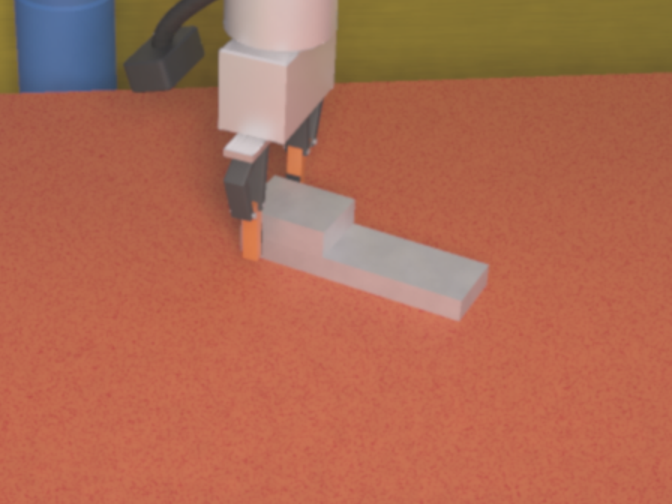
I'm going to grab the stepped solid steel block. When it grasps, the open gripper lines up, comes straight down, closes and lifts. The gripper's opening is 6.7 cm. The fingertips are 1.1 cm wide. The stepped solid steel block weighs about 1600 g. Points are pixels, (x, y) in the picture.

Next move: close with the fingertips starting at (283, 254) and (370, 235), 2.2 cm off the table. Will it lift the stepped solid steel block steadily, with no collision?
No
